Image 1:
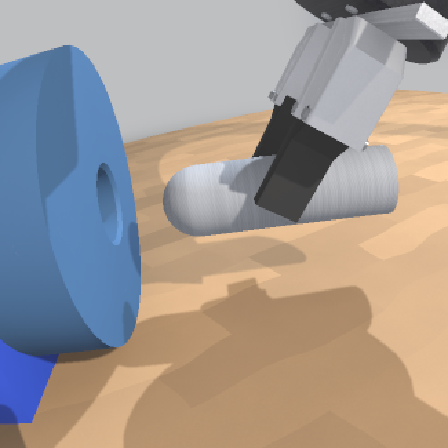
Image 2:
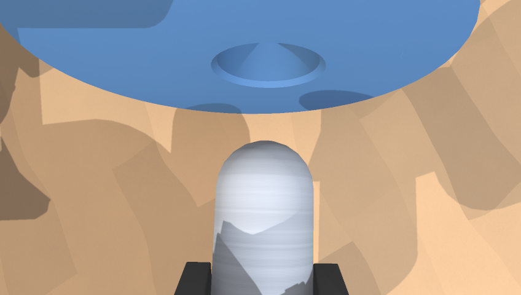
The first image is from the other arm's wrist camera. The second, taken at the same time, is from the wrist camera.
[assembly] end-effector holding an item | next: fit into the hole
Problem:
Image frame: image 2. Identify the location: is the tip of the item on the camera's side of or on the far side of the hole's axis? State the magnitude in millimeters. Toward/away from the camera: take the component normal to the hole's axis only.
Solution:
far side, 4.9 mm

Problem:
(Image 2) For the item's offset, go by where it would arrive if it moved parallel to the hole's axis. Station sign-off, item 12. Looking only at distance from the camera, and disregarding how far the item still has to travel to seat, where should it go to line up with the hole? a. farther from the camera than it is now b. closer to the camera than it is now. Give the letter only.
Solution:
b

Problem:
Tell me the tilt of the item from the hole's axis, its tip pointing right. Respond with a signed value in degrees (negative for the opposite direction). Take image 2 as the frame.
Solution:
1

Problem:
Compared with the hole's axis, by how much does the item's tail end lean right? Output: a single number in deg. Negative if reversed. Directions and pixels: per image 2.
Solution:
-1

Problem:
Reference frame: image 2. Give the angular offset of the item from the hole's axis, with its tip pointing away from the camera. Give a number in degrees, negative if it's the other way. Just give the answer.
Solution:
-1
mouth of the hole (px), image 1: [110, 204]
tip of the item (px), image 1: [164, 205]
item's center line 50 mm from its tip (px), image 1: [276, 190]
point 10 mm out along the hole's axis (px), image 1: [131, 200]
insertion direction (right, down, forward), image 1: [-0.99, 0.15, 0.01]
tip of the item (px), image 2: [266, 142]
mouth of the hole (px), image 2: [268, 68]
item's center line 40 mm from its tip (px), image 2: [262, 266]
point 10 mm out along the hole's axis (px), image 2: [267, 97]
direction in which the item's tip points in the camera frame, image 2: [0.03, -0.99, 0.16]
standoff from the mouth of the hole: 23.8 mm
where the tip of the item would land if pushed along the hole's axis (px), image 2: [266, 74]
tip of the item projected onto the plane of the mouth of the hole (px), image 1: [112, 214]

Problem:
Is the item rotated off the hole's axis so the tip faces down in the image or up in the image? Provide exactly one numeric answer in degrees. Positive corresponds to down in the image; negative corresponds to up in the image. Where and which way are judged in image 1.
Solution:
-1

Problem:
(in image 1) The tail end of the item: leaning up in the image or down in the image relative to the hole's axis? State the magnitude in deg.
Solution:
down, 1 degree
